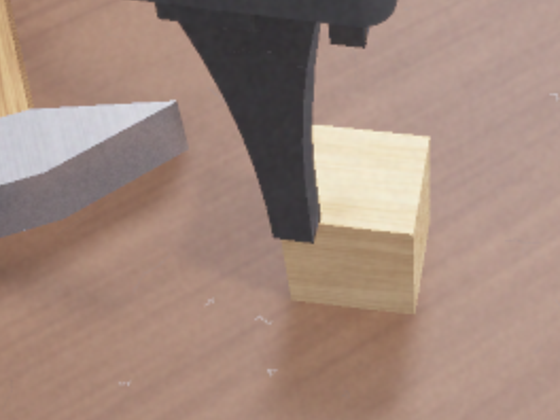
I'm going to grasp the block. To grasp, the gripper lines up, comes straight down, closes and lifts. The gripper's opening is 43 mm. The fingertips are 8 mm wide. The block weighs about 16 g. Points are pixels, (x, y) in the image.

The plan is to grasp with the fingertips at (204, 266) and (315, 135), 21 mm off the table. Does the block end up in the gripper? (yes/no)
no
